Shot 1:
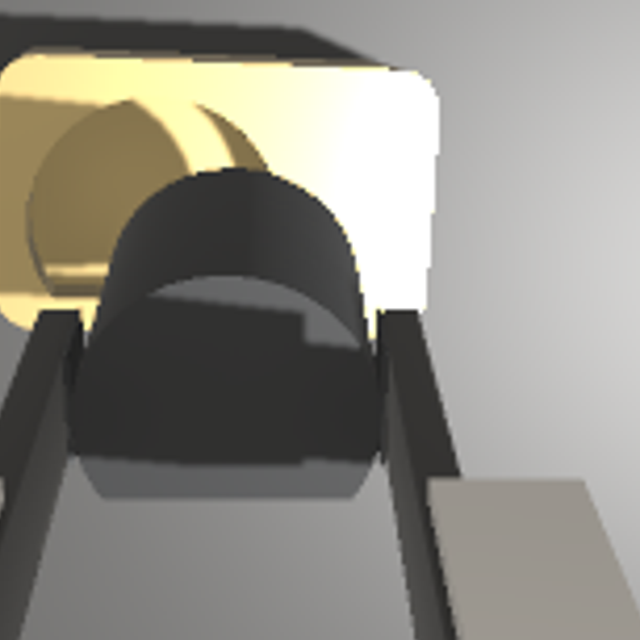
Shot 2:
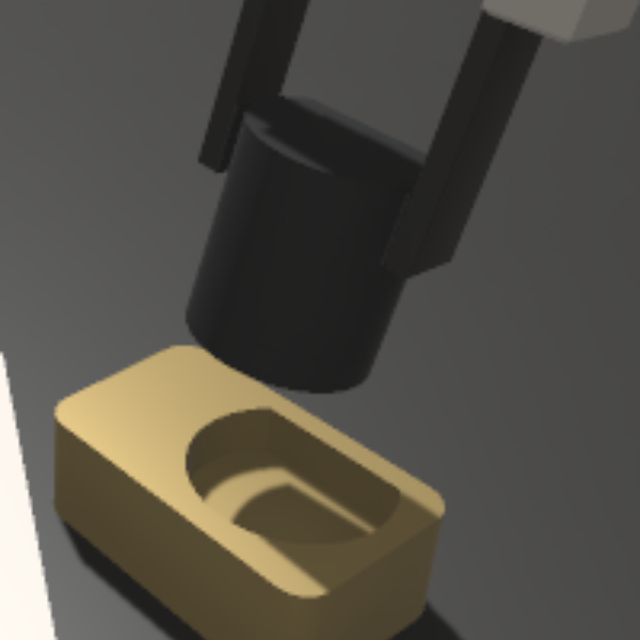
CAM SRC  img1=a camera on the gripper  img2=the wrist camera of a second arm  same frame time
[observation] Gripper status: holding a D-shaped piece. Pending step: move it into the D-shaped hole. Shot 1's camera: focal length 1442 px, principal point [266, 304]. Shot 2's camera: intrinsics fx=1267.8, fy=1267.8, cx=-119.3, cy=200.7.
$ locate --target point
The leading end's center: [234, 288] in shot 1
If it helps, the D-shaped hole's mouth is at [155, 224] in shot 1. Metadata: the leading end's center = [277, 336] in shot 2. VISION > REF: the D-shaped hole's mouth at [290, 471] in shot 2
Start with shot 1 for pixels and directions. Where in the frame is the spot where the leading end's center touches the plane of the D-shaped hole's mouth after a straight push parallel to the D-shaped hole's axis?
[220, 257]
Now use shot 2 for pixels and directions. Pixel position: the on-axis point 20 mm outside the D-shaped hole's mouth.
[300, 394]
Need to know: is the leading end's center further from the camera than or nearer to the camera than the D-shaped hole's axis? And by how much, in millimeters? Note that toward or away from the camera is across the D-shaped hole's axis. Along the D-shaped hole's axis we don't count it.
Further, 11.1 mm
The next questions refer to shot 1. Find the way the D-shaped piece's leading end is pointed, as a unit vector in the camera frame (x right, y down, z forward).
[0.00, -0.37, 0.93]
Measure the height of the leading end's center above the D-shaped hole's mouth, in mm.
25.8 mm
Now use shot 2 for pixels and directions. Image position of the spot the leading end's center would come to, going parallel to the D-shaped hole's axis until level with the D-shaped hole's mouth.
[265, 434]
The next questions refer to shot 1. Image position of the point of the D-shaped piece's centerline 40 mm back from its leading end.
[227, 400]
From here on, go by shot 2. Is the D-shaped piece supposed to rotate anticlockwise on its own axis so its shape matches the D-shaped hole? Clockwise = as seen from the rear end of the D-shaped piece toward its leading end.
No
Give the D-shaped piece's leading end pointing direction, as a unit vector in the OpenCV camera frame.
[-0.14, 0.87, 0.46]
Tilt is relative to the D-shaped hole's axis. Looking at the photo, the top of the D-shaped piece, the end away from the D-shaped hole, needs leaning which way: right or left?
left
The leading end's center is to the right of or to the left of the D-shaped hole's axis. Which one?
Left
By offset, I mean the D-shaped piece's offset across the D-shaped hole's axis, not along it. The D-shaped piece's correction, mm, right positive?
5.9 mm
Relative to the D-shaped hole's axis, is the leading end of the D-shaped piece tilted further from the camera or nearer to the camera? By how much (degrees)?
Nearer, 4°
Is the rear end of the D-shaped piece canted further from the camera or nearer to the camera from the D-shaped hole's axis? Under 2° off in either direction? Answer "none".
Further
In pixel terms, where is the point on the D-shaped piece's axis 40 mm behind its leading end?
[336, 167]
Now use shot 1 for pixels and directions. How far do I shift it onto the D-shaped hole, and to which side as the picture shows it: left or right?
11.1 mm to the left
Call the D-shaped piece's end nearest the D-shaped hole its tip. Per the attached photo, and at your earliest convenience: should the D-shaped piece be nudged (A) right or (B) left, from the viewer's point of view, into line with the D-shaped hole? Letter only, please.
B
